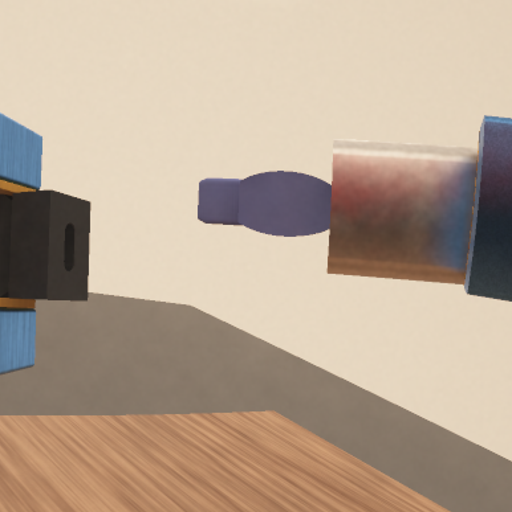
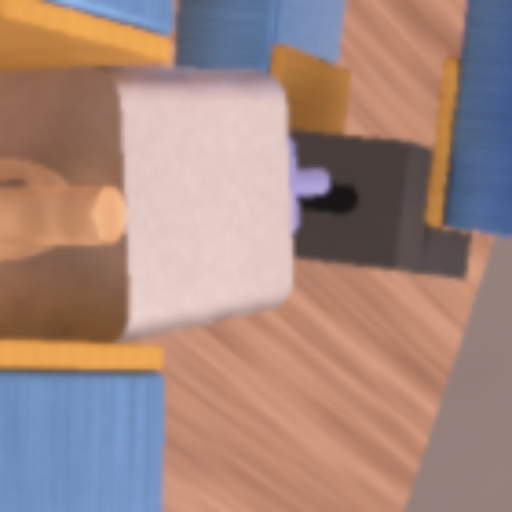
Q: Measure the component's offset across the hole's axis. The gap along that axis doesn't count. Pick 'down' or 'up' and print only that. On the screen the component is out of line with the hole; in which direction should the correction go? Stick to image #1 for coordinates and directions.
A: down

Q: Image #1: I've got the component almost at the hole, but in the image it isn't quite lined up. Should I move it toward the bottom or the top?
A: bottom

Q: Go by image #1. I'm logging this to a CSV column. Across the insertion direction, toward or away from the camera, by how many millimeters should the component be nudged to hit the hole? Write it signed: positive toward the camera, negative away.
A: 0.9

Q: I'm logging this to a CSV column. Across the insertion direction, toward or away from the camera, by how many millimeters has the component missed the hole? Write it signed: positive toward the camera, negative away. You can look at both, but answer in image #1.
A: -0.9

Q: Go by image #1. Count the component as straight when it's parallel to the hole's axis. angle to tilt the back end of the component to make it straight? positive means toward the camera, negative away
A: +7°

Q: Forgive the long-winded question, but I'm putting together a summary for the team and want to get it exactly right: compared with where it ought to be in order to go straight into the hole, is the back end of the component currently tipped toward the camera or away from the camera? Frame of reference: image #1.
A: Away

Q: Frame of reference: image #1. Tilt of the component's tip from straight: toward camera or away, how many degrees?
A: Toward, 7°

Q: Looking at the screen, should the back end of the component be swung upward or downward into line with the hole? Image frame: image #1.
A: upward
